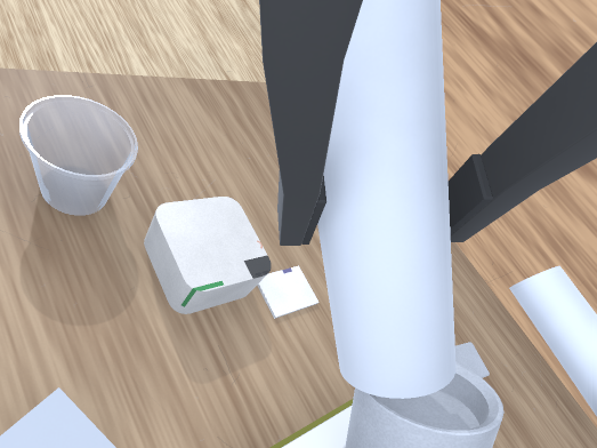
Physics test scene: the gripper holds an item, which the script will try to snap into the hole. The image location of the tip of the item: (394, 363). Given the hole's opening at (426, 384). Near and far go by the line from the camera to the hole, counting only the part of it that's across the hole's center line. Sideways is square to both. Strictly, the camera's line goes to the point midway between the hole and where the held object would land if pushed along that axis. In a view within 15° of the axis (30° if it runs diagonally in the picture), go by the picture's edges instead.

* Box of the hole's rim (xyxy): [368, 353, 490, 425]
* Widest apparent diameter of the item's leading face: 116 px
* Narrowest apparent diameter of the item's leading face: 62 px
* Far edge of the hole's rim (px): (430, 357)
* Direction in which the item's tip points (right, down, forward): [0.22, 0.92, 0.31]
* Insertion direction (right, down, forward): [-0.02, 0.93, 0.37]
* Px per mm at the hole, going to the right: 3.6
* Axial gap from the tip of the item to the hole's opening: 4.3 mm
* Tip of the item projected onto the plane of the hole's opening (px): (392, 374)
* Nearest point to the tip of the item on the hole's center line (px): (428, 373)

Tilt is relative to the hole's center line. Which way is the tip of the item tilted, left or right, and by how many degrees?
Right, 13 degrees

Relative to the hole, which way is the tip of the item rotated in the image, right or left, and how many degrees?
Right, 13 degrees
